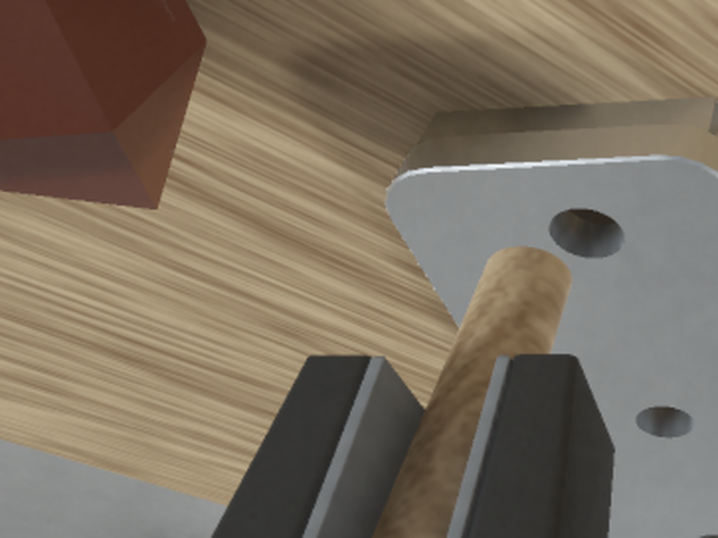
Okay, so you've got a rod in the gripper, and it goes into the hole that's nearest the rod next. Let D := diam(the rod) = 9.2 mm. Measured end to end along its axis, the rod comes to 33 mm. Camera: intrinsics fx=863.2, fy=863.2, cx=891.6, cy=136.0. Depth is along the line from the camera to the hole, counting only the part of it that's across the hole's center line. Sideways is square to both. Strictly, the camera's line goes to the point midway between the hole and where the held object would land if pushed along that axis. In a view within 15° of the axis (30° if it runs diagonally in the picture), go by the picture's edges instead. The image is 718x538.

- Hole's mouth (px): (587, 234)
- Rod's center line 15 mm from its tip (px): (487, 390)
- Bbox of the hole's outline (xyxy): [549, 208, 624, 258]
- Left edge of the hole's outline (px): (549, 223)
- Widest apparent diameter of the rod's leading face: 87 px
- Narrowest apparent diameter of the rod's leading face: 54 px
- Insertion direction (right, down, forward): [-0.02, -0.65, 0.76]
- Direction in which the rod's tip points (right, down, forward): [-0.06, -0.62, 0.78]
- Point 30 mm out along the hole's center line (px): (521, 431)
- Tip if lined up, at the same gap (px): (547, 351)
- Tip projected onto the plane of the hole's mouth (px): (574, 158)
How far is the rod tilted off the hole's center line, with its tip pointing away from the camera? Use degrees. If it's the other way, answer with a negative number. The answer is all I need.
3
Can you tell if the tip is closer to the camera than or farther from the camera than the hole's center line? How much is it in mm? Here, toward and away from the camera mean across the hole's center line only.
13 mm closer
